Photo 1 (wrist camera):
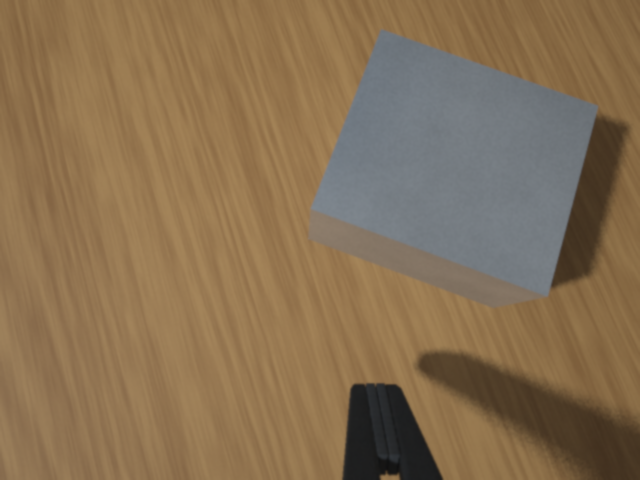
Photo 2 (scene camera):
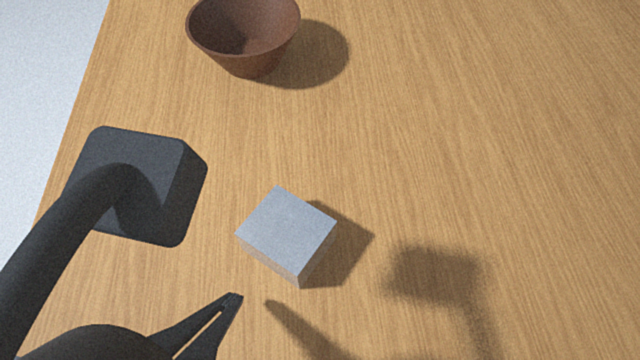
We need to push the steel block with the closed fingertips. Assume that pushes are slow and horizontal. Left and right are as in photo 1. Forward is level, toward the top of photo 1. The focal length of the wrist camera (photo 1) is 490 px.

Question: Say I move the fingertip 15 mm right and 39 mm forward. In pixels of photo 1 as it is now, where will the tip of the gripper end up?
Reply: (430, 227)

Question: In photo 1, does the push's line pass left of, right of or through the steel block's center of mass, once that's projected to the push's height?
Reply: Through it

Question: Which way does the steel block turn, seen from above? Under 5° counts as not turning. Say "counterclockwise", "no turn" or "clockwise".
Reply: no turn

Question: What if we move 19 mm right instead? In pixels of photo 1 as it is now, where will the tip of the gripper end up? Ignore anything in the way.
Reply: (454, 390)

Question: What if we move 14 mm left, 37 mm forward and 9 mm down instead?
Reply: (315, 244)

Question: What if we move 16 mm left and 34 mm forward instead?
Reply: (306, 248)

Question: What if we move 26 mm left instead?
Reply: (260, 391)
